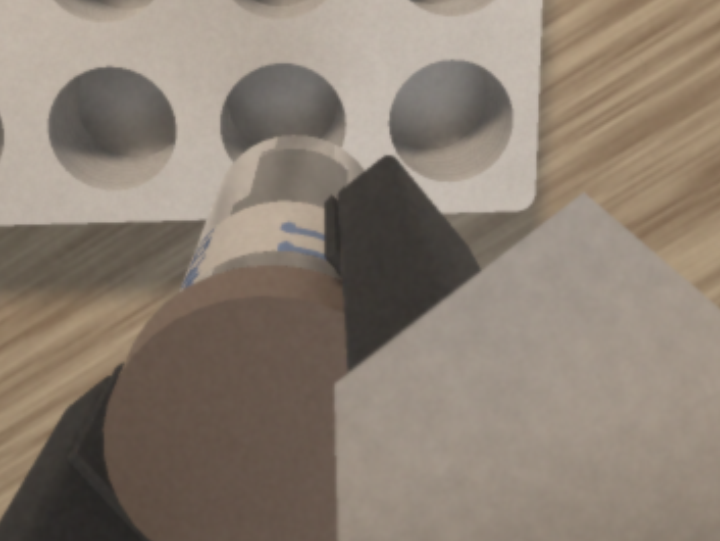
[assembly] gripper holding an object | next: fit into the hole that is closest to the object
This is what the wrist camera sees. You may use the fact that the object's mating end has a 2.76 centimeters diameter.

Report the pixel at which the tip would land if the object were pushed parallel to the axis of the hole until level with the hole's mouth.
(293, 140)
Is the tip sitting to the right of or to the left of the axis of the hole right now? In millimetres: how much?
right, 2.2 mm
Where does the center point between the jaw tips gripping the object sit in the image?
(265, 331)
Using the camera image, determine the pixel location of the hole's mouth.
(283, 125)
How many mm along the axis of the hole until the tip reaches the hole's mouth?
Hard to tell when looking along the axis: probably 34 to 56 mm. A look from the side would settle it.
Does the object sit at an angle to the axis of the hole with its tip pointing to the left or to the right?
right
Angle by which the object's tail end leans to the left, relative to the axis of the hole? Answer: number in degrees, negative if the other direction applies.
3
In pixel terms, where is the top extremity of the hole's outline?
(282, 63)
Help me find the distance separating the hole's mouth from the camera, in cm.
20.9 cm
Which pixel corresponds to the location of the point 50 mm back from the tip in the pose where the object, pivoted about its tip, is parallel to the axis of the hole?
(303, 343)
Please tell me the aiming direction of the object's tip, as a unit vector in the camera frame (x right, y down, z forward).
[0.01, -0.26, 0.97]
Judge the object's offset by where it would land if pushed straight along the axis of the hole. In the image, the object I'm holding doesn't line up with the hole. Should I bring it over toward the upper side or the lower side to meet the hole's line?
upper
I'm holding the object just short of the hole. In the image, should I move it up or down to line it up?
up
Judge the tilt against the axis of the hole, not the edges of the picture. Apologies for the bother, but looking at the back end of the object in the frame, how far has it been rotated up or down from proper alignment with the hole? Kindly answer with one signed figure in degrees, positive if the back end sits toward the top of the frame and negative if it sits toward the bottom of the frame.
-2°
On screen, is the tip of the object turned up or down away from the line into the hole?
up
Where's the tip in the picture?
(296, 211)
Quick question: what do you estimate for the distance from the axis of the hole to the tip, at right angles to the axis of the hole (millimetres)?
4.0 mm
